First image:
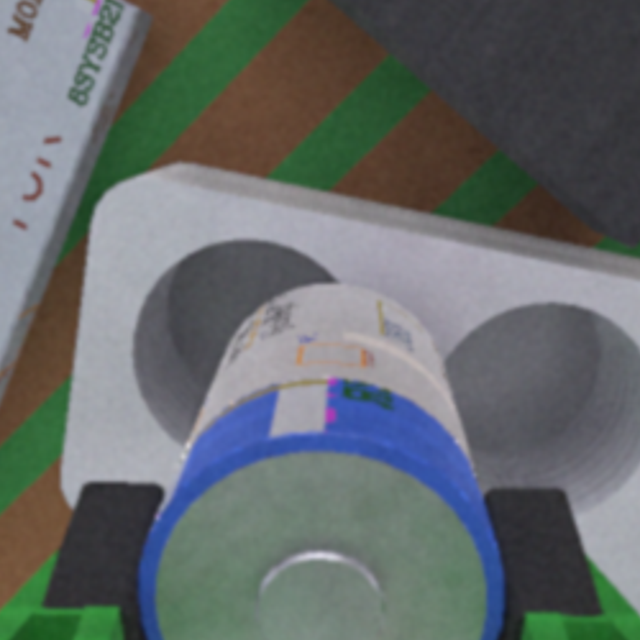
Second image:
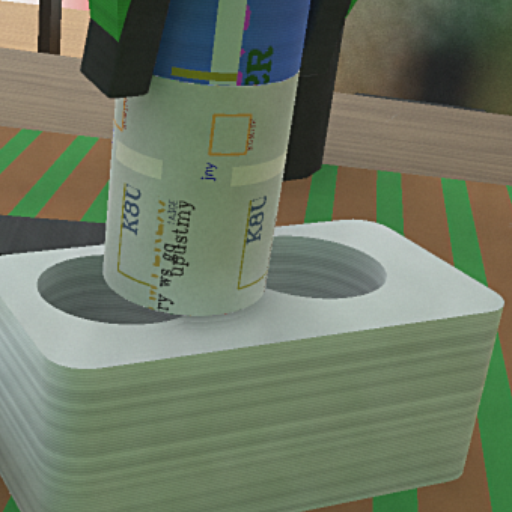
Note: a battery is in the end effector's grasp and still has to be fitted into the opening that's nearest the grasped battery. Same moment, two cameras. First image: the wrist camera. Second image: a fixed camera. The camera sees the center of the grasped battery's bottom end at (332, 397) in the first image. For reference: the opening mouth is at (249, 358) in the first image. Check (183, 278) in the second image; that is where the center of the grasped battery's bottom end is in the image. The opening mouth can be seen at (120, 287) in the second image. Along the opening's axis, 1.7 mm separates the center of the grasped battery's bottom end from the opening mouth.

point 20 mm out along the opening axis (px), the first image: (238, 395)
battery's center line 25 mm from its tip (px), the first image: (328, 460)
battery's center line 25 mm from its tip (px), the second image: (197, 161)
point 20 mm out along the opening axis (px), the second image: (126, 193)
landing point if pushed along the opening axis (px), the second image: (182, 285)
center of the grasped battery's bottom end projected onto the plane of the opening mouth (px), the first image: (332, 393)
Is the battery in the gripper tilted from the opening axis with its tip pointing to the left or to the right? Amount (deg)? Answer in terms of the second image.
1° left
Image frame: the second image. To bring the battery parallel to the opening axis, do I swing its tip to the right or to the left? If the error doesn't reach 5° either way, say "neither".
neither
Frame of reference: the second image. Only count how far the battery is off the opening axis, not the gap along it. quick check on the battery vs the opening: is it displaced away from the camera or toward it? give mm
away from the camera, 3 mm
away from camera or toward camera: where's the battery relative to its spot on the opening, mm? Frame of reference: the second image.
away from camera, 3 mm
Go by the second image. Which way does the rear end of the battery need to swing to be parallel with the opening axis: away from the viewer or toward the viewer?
away
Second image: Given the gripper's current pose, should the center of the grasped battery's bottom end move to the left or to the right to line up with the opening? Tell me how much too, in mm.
13 mm left
